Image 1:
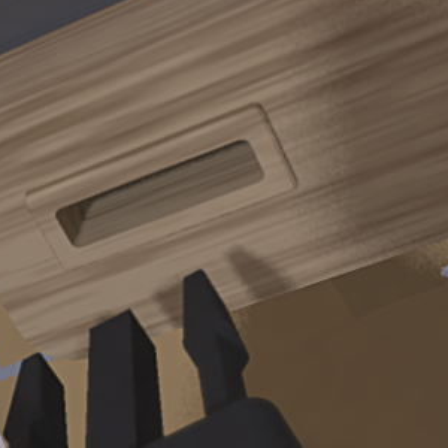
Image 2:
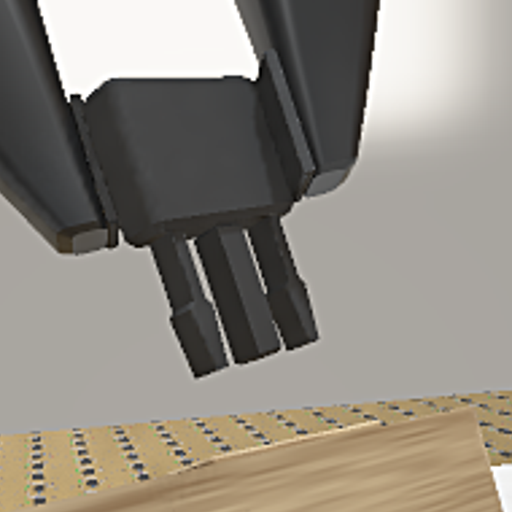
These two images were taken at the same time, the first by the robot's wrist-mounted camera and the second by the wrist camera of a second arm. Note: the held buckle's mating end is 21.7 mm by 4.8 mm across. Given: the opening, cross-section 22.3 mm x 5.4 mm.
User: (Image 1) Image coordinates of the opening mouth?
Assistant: (157, 195)
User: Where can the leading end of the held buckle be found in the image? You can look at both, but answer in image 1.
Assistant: (122, 334)
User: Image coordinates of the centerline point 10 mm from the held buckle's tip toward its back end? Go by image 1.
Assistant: (125, 416)
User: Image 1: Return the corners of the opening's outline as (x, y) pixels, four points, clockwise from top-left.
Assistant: (52, 211), (246, 136), (267, 179), (74, 250)
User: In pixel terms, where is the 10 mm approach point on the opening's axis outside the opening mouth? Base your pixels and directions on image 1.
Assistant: (155, 256)
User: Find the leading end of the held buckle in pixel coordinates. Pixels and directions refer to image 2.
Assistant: (259, 358)
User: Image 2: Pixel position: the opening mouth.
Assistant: (275, 445)
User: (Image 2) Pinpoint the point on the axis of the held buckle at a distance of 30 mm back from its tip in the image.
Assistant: (184, 134)
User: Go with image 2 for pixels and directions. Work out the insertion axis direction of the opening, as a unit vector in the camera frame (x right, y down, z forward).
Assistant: [0.26, 0.96, -0.03]
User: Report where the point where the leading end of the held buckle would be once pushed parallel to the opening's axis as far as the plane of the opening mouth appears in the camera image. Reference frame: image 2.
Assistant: (283, 447)
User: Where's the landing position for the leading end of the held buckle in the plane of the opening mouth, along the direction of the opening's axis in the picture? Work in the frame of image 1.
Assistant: (129, 254)
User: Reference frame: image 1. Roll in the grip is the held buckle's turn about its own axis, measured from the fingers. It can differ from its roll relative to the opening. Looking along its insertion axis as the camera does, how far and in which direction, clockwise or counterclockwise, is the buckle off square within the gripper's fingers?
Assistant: It's 31.2° counterclockwise off square in the fingers.
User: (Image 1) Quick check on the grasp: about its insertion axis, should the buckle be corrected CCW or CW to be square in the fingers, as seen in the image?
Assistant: CW
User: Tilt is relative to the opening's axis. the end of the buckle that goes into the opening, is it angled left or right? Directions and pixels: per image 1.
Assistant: left
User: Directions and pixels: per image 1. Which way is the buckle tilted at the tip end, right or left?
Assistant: Left
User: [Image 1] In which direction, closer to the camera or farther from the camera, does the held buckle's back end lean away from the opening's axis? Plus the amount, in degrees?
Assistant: closer, 5.1°
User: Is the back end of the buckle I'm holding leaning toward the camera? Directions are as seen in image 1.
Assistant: Yes.
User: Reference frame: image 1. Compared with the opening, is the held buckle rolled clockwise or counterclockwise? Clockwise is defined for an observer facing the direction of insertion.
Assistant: counterclockwise
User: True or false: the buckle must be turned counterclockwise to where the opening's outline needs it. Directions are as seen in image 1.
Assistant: False
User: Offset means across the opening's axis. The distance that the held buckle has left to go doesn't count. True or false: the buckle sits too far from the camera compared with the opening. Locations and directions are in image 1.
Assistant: True
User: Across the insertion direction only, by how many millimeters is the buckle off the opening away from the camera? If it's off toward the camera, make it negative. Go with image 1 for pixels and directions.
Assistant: +7.6 mm
